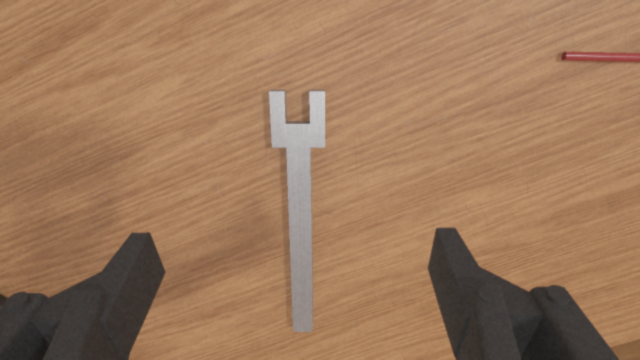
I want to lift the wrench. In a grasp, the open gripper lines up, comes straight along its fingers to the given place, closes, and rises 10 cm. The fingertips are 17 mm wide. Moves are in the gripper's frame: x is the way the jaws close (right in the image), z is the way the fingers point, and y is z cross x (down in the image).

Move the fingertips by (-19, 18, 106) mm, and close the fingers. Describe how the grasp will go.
It's held firmly, and lifts cleanly.
